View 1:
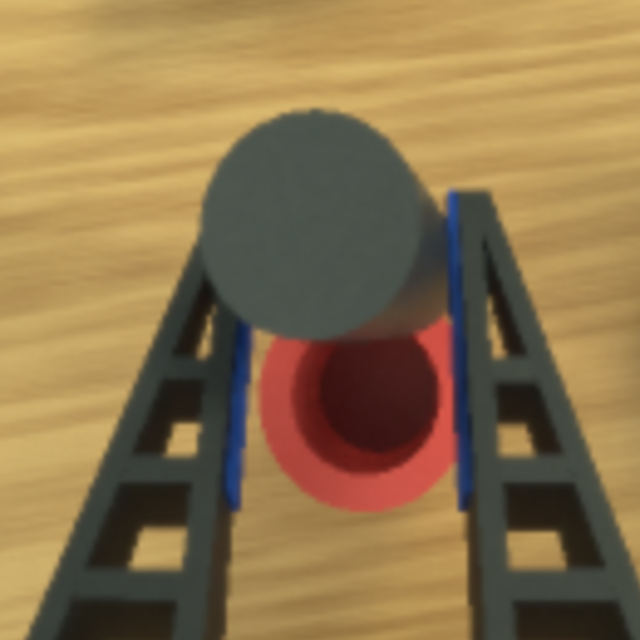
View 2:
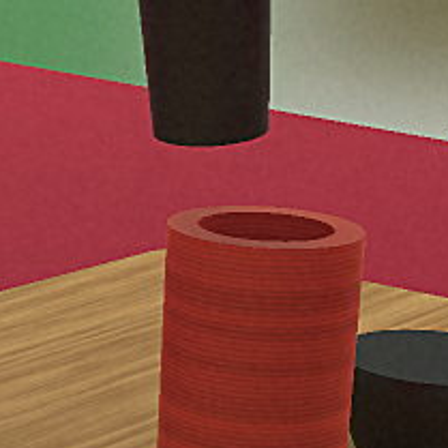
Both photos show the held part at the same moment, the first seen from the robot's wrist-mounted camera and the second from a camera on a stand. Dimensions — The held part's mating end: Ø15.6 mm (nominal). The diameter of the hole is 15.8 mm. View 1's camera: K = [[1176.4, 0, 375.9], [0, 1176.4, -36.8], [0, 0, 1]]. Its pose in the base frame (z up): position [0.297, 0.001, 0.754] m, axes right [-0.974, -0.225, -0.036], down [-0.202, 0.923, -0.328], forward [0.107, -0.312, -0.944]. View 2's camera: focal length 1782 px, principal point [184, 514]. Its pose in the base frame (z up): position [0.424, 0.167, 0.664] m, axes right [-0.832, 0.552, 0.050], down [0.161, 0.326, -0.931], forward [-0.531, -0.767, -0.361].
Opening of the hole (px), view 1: [365, 394]
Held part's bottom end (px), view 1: [394, 266]
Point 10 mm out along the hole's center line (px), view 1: [360, 396]
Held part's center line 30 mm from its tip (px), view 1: [331, 233]
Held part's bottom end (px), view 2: [211, 130]
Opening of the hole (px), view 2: [266, 226]
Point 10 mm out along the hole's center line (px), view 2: [272, 138]
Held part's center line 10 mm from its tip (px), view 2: [207, 45]
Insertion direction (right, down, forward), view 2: [-0.05, 0.93, 0.36]
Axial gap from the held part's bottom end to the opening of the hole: 8.8 mm
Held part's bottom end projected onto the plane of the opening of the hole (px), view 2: [207, 204]
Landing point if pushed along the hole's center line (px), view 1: [396, 273]
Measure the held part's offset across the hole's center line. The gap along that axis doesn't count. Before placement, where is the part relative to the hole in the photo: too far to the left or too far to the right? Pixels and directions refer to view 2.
It's too far to the left.
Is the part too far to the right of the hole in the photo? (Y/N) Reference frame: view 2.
N
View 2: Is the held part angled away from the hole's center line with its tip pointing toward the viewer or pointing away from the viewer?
Away
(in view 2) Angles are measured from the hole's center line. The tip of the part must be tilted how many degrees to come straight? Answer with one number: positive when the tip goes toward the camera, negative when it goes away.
+6°
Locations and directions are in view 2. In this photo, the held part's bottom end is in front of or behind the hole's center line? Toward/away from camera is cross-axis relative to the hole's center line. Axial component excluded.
Behind
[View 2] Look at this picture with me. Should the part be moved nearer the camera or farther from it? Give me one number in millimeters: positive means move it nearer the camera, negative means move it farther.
+10.7 mm
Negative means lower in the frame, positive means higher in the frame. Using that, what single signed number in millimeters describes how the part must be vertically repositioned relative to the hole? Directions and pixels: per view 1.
-12.4 mm
